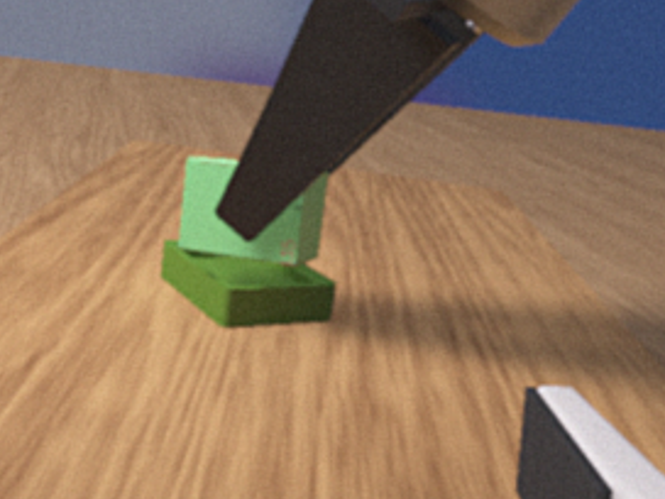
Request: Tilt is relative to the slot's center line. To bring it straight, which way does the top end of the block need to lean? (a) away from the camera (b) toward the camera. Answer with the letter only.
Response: b

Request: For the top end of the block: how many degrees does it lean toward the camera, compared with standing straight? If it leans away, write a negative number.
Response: -9°

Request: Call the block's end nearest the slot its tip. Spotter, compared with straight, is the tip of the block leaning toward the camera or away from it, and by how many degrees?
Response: Toward the camera, 9°

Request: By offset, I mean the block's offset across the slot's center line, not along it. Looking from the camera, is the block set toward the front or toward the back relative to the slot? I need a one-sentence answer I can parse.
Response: It is set toward the front.
